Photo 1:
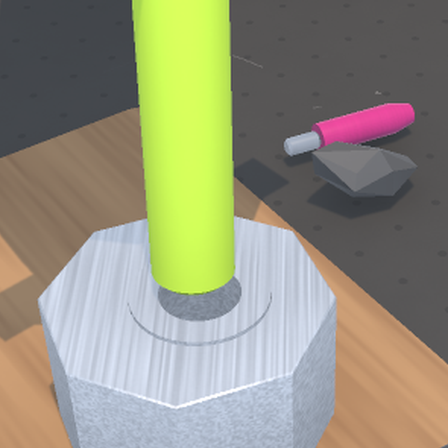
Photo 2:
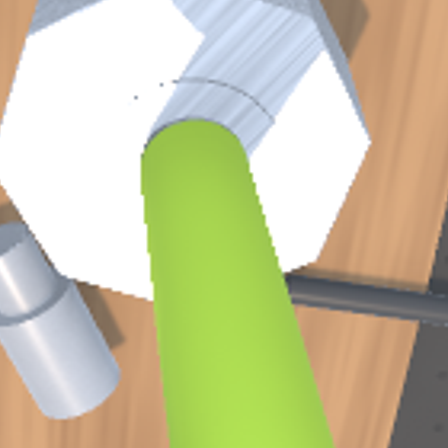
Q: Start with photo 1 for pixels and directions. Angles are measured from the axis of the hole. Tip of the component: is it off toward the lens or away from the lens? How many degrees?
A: Toward the lens, 5°
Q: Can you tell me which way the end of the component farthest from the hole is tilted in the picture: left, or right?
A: Right
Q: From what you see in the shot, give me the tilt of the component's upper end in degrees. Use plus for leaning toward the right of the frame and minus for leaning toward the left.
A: 2°
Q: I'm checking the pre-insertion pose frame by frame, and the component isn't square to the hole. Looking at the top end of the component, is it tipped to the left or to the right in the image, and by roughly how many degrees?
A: To the right, about 2°
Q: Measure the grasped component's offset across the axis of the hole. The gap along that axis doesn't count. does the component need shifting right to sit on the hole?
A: yes
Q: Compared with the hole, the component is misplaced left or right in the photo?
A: Left
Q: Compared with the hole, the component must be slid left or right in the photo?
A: Right
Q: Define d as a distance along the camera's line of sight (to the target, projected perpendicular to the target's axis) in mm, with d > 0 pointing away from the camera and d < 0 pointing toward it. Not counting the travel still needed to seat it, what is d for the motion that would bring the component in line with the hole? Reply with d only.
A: -1.5
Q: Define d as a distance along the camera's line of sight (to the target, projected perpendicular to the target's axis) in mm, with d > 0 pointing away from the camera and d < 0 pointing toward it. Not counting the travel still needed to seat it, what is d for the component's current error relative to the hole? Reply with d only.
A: 1.5
